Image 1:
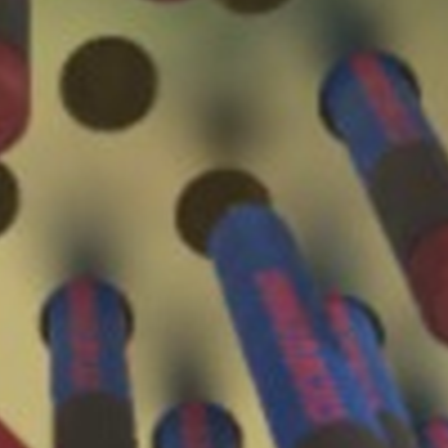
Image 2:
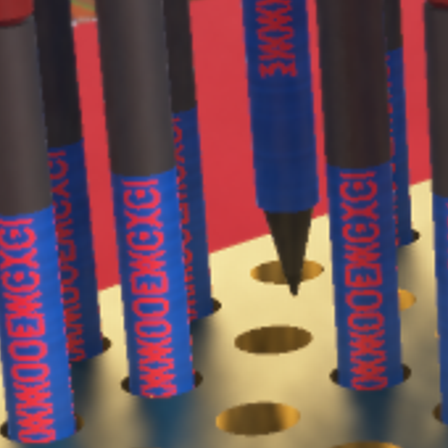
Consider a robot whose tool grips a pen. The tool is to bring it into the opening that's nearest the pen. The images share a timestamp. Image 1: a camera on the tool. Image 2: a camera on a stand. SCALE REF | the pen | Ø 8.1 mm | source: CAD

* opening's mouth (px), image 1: [224, 214]
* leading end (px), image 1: [234, 204]
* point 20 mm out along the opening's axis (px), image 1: [240, 279]
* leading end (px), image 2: [294, 294]
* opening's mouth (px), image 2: [273, 339]
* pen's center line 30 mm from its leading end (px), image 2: [279, 73]
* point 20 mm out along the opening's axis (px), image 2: [263, 194]
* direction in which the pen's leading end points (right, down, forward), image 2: [0.04, 0.92, 0.40]
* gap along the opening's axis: 6.2 mm
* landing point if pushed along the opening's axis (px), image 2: [297, 339]
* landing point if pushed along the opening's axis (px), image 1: [229, 186]
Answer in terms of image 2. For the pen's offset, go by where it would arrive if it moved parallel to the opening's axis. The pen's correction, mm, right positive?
-3.1 mm
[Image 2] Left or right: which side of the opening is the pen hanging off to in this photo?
right
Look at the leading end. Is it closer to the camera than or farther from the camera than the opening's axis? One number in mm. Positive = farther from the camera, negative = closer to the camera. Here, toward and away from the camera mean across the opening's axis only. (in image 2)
-0.5
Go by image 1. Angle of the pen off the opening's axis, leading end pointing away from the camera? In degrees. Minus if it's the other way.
-1
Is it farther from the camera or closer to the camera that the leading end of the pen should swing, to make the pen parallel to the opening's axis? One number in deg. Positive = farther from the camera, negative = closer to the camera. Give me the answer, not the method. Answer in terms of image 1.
1
